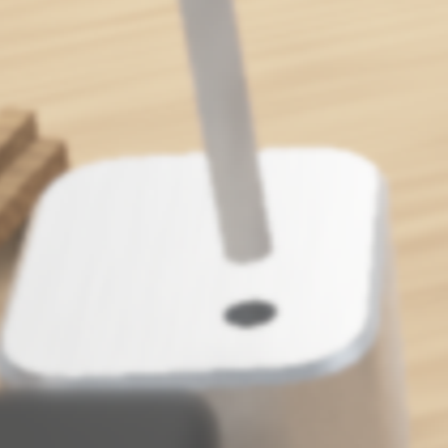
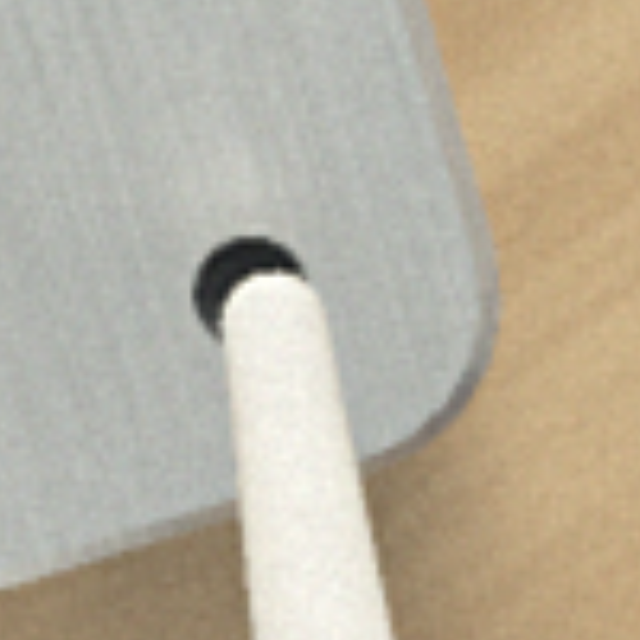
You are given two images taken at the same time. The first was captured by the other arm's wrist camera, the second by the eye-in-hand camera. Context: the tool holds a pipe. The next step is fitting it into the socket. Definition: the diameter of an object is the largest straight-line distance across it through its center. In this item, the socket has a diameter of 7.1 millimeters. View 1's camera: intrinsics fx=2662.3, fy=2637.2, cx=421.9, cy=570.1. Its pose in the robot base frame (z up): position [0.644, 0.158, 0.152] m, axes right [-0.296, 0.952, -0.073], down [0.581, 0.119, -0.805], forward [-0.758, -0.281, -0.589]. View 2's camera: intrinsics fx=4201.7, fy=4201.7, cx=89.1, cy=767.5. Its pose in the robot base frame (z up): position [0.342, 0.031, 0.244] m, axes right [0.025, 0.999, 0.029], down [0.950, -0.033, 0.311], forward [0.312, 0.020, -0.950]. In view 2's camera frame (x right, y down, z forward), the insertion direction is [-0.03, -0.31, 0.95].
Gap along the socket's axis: 8.5 mm
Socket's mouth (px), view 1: (250,313)
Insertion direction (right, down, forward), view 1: [0.07, 0.80, 0.59]
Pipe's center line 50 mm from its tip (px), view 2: (308,549)
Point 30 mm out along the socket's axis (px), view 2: (287,406)
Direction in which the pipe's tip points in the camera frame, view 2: [0.01, -0.31, 0.95]

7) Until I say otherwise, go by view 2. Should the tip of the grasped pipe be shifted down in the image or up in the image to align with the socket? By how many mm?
Up, 0.1 mm
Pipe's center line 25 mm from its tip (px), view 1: (215,55)
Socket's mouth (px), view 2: (250,293)

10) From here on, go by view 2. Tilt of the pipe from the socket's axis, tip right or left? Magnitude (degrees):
Right, 2.2°

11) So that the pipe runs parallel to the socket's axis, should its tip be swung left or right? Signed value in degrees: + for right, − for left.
-2.2
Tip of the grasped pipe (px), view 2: (273,324)
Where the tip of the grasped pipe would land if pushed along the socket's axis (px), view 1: (256,314)
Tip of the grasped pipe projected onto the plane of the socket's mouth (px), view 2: (263,295)
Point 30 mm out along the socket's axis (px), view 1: (220,83)
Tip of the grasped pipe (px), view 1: (248,252)
